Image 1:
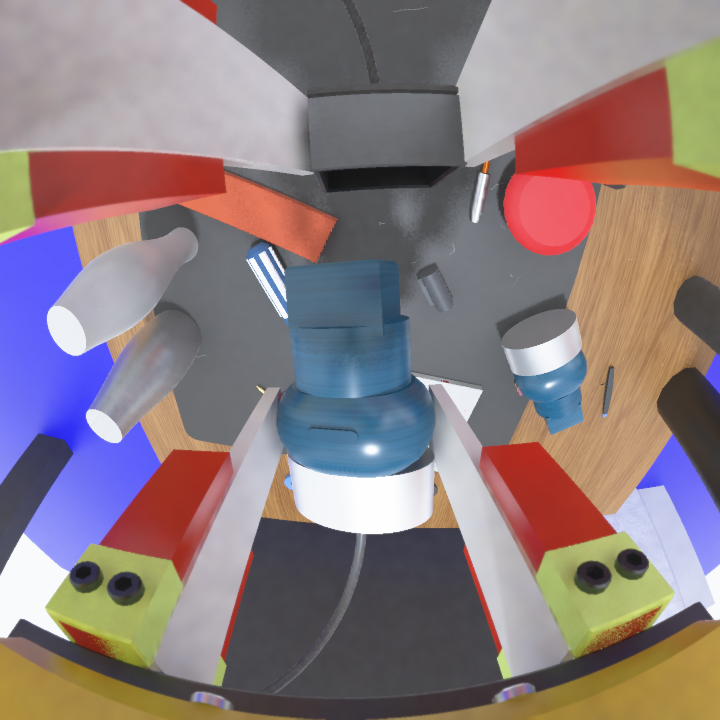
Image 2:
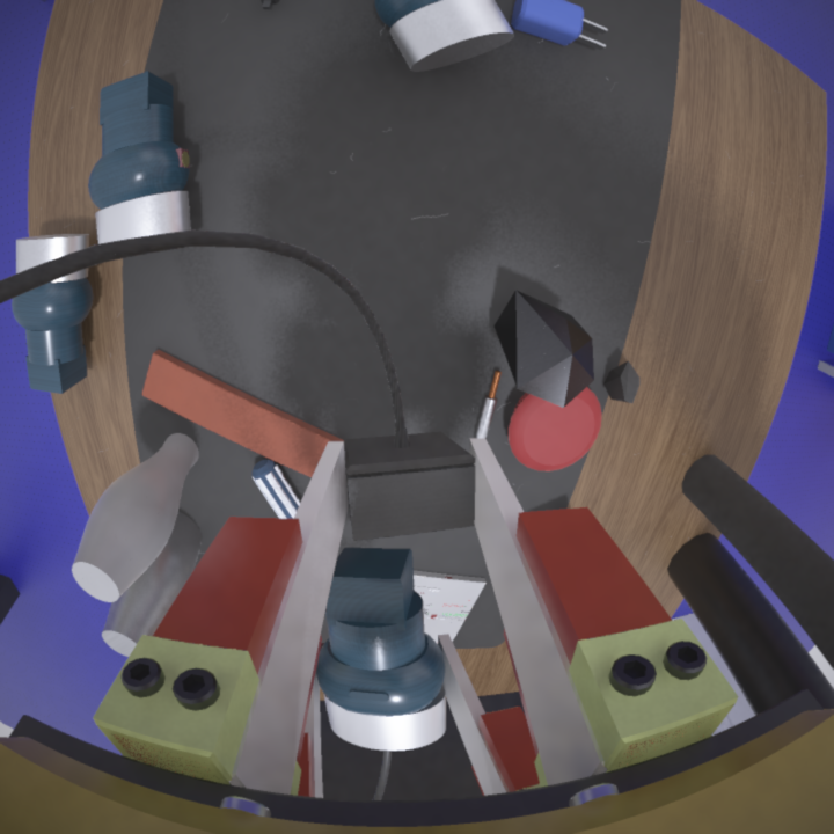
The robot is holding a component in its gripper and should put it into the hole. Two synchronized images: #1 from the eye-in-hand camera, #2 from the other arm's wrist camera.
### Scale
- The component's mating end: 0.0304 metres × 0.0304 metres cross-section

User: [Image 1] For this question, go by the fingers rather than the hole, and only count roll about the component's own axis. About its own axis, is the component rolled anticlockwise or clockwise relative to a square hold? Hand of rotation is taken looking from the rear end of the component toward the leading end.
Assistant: Anticlockwise
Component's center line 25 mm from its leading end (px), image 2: [374, 614]
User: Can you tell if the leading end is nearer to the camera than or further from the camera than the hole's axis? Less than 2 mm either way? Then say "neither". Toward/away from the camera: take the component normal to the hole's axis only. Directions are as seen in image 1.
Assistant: Further
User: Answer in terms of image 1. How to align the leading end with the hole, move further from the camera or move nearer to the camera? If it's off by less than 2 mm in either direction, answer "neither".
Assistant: Nearer
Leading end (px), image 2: [369, 561]
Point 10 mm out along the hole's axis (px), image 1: [386, 211]
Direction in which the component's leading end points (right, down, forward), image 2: [-0.04, -0.99, -0.10]
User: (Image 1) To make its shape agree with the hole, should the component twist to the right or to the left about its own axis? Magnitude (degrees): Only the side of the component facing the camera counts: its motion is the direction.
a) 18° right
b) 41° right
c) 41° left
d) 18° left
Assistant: a
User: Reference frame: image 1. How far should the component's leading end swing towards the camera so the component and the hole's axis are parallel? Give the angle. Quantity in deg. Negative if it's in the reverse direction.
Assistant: +4
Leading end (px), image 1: [345, 263]
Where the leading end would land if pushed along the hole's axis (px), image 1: [339, 188]
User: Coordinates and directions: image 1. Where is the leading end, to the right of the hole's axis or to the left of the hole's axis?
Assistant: Left
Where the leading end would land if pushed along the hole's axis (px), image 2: [364, 503]
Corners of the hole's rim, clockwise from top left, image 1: [322, 171], [456, 167], [428, 187], [329, 192]
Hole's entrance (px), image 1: [384, 179]
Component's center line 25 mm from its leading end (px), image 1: [349, 336]
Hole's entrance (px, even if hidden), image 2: [405, 511]
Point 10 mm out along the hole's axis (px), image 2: [406, 536]
